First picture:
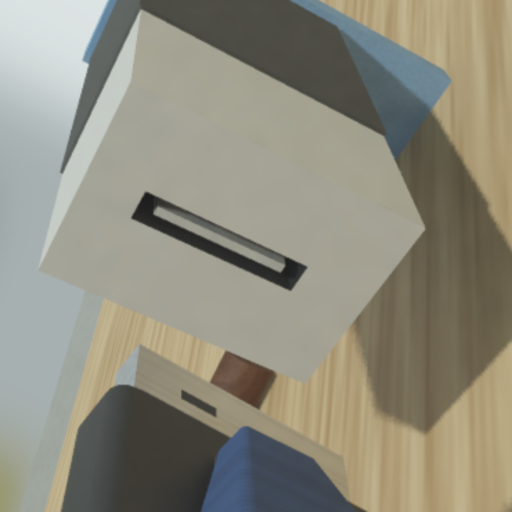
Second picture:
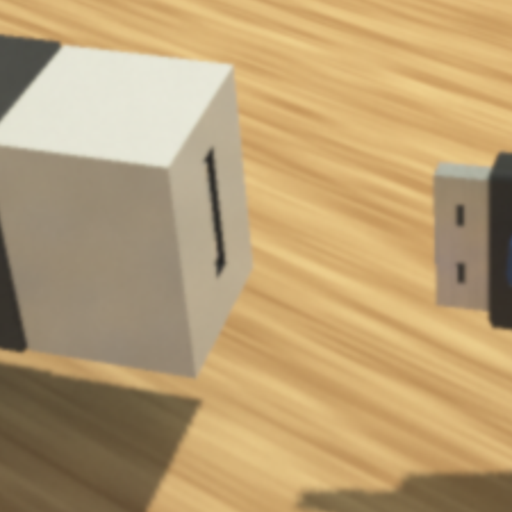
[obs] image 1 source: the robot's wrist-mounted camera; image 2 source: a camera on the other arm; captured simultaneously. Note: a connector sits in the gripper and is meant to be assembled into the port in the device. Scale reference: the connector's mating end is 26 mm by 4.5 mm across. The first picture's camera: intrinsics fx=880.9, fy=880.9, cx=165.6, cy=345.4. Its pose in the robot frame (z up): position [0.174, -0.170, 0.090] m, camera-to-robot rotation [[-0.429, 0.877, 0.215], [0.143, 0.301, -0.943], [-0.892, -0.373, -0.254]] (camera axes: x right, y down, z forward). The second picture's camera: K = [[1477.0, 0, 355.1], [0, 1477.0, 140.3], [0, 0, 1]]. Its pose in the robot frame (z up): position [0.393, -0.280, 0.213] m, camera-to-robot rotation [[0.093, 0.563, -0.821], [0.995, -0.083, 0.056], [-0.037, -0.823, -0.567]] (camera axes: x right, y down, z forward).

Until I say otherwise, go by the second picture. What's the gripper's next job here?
Turn the connector 6° counterclockwise, as seen from its tail end. Move the connector 2 mm down in the image and 1 mm towards the camera. Then guide it straight in.
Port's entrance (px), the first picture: (220, 243)
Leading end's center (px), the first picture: (232, 414)
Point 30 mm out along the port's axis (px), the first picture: (229, 372)
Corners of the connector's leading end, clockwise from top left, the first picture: (139, 342), (343, 455), (317, 479), (116, 371)
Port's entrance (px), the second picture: (215, 214)
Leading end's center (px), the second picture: (437, 234)
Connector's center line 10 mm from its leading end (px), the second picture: (495, 241)
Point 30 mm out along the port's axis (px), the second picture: (380, 237)
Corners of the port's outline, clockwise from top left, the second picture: (212, 145), (226, 263), (217, 280), (203, 160)
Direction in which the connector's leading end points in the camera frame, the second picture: [-0.96, -0.09, 0.26]
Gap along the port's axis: 40 mm
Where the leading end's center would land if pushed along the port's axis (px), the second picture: (217, 204)
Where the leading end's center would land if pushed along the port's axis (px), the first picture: (220, 231)
